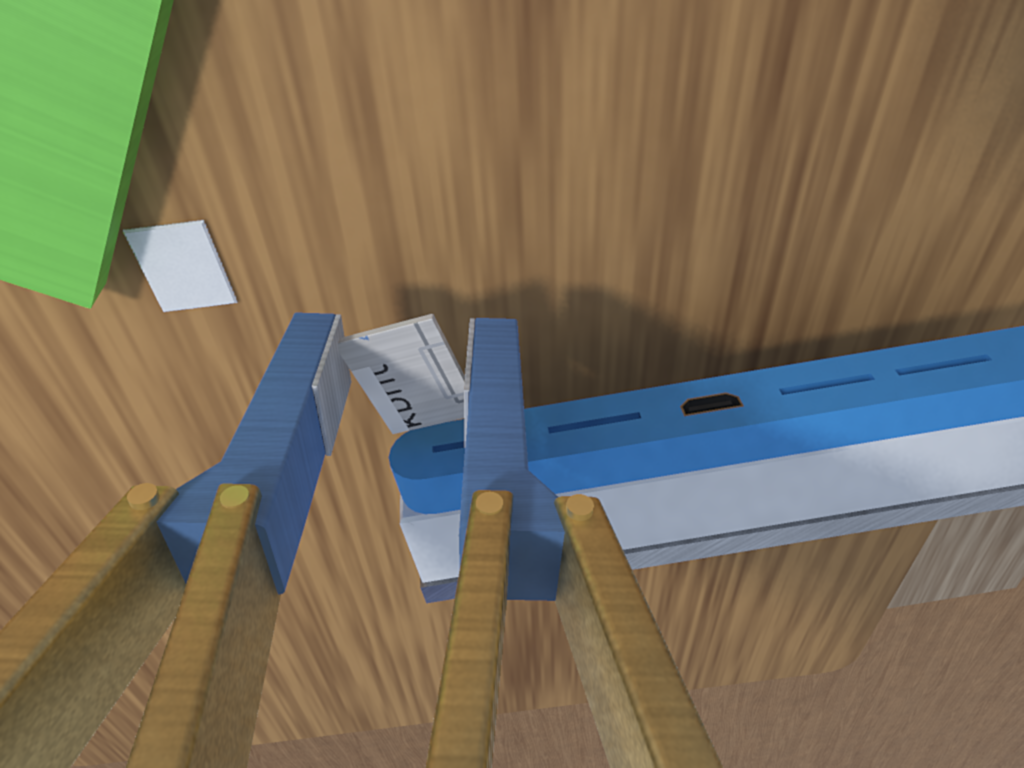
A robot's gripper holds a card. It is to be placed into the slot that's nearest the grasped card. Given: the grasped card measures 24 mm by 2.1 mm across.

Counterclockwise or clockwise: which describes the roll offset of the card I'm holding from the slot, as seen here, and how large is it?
Clockwise, 6°.
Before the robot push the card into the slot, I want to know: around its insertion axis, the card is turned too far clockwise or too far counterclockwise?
Too far clockwise
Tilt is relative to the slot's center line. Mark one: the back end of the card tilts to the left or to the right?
left
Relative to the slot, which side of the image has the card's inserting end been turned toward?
Right
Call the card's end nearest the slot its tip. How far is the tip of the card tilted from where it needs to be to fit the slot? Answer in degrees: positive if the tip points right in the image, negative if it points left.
+11°
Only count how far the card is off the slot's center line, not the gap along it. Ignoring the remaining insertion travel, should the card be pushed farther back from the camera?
No.
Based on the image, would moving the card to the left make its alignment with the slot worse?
Yes
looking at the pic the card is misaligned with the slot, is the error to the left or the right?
to the left
